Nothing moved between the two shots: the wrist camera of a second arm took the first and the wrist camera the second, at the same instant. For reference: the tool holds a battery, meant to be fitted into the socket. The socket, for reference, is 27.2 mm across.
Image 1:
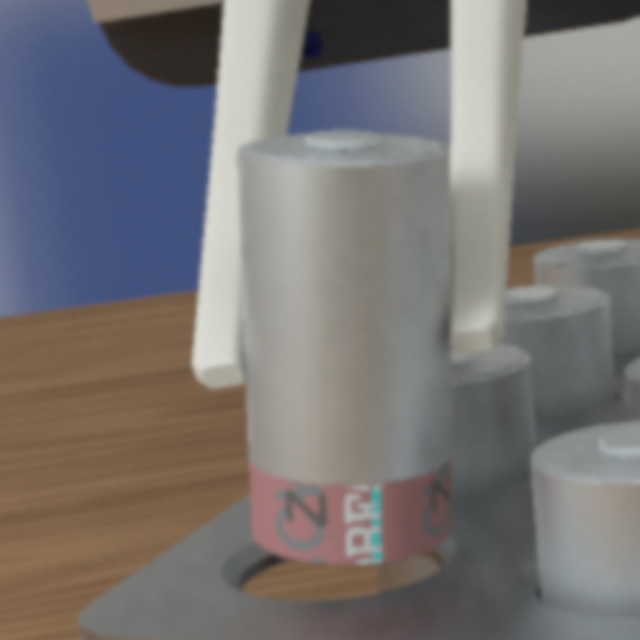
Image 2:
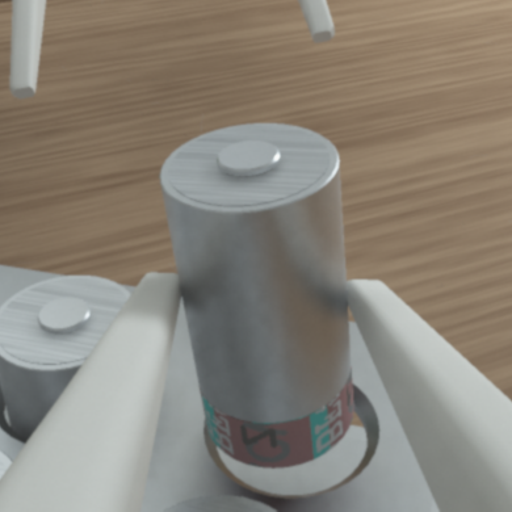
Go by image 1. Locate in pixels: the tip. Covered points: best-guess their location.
(352,532)

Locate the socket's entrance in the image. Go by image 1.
(339,557)

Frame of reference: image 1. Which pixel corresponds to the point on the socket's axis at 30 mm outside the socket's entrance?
(314,335)

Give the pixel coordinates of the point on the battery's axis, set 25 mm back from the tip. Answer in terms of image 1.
(348,346)

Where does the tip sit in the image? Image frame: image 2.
(279,410)

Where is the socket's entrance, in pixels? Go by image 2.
(291,424)

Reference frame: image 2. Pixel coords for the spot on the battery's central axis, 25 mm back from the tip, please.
(265,298)

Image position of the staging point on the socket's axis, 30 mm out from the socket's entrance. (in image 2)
(292,291)

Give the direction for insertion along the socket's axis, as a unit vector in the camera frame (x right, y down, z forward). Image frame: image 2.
[0.00, 0.85, 0.53]

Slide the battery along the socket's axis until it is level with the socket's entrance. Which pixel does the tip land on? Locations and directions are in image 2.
(279,424)

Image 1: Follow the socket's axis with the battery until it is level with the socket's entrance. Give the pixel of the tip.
(355,557)

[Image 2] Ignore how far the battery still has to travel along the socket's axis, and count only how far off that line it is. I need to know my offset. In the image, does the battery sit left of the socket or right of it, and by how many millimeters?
Left of it, 2 mm

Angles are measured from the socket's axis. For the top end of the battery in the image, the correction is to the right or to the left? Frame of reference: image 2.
right
